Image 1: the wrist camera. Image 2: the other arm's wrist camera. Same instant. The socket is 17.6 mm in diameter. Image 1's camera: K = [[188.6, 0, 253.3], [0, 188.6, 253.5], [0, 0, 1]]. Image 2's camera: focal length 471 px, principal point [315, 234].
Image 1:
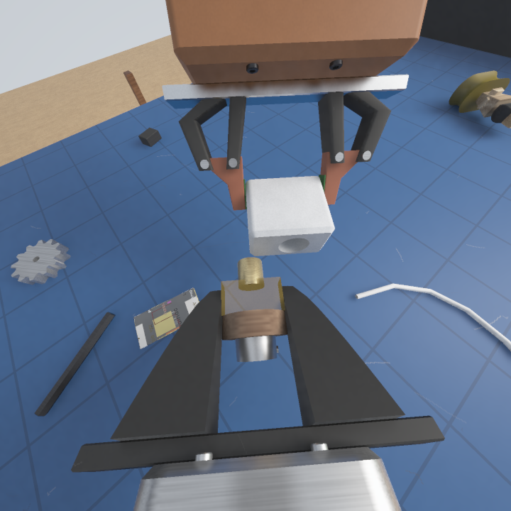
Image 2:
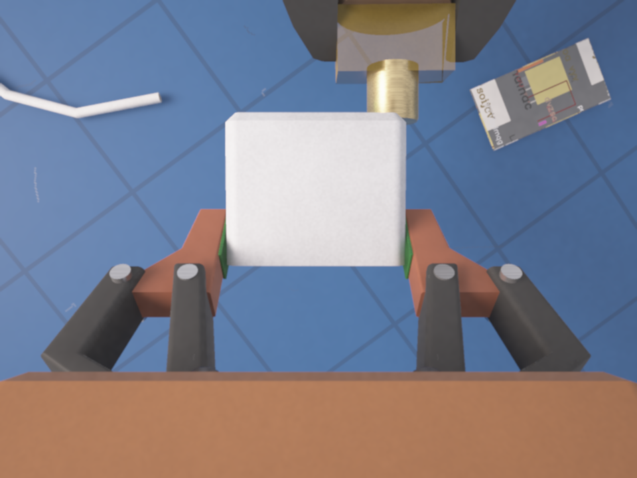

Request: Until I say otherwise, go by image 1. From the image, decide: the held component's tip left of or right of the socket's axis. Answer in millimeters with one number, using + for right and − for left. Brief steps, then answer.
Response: Leading end at [249, 262], socket at [293, 245]
Gap along the axis ≈ 2.4 mm
Pushed straight in, it lands at [249, 258]
Its miss has a component of 45.5 px left
Scale that way ≈ 1.65 px/mm
Offset = 45.5 / 1.65 = 27.6 mm
Answer: -27.6
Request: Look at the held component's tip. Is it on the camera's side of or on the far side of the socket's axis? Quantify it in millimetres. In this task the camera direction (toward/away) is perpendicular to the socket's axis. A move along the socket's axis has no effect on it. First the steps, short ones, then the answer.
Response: Image 1: leading end at [249, 262], socket at [293, 245]
Image 2: leading end at [392, 122], socket at [306, 121]
Let g be the gap along the axis, d the offset away from image 1's camera, and s the offset to the right in image 1
s ≈ -27.5 mm
In image 1 it looks 5.0 mm out along the axis: 0.9 g + 0.44 d + 0.06 s = 5.0
In image 2 it looks 0.0 mm out along the axis: 0.98 g - 0.18 d + 0.02 s = 0.0
Solving: g = 2.4 mm, d = 10.2 mm
Answer: 10.2 mm to the far side
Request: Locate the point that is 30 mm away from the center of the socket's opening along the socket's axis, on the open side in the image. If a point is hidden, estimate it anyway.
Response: [303, 297]
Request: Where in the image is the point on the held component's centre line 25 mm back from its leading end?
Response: [252, 301]
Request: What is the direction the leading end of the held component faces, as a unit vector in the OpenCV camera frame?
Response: [-0.08, -0.90, 0.43]
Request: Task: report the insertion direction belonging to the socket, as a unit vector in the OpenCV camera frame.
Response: [-0.07, -0.90, 0.43]
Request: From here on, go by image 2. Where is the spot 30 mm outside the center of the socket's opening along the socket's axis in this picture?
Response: [306, 10]
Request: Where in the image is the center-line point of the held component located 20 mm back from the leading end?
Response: [392, 55]
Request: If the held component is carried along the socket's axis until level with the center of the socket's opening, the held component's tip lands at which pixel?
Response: [392, 130]
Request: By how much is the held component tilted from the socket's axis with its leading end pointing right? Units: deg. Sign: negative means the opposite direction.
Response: 1
